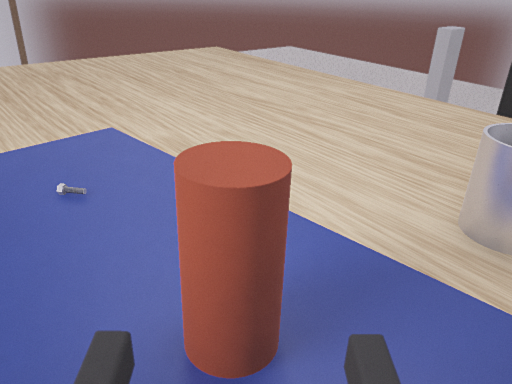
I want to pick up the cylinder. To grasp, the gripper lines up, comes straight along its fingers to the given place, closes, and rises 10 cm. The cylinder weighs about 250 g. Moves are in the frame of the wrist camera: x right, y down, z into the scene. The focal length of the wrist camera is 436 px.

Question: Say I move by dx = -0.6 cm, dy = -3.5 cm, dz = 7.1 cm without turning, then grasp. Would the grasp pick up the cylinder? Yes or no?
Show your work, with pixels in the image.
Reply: Open fingertips: (164, 212) and (300, 215)
Their height above the table: 9.8 cm
Way in: clear.
The fingers overlap it by 0.6 cm from their tips.
They meet a corner or a slope.
That's too steep for friction to hold.
Answer: No

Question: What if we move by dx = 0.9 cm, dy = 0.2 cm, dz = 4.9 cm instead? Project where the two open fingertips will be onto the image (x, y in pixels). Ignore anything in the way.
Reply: (190, 309) and (342, 311)

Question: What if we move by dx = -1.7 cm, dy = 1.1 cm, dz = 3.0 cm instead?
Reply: (107, 349) and (279, 351)

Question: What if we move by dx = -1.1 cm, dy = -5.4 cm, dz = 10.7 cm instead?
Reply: (168, 174) and (283, 177)

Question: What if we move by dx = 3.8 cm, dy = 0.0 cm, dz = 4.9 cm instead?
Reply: (264, 304) and (416, 306)

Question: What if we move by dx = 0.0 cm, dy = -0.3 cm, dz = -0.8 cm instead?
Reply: (125, 346) and (351, 349)

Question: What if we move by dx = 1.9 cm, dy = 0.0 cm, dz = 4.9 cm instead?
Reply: (214, 304) and (367, 306)
